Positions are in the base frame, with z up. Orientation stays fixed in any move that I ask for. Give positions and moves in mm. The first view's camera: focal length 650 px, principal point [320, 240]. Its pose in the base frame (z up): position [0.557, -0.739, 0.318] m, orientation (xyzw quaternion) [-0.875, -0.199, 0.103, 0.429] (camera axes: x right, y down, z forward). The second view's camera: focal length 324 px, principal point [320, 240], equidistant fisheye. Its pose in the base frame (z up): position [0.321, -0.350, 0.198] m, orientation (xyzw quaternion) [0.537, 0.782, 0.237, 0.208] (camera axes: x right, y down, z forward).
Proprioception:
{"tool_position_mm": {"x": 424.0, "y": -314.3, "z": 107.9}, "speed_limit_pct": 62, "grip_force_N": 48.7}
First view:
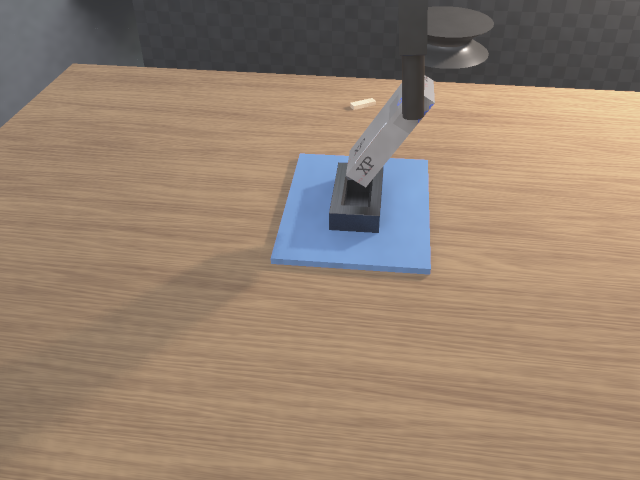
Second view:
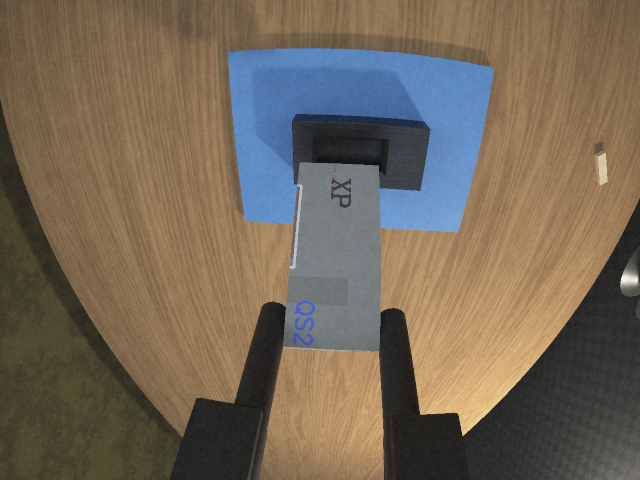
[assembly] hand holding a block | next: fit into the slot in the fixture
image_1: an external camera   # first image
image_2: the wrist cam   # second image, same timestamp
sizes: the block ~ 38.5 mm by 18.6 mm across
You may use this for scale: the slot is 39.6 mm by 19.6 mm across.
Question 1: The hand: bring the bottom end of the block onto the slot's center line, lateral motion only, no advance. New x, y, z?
{"x": 422.1, "y": -308.6, "z": 107.9}

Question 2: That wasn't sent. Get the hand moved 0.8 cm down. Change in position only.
{"x": 0.0, "y": 0.0, "z": -8.0}
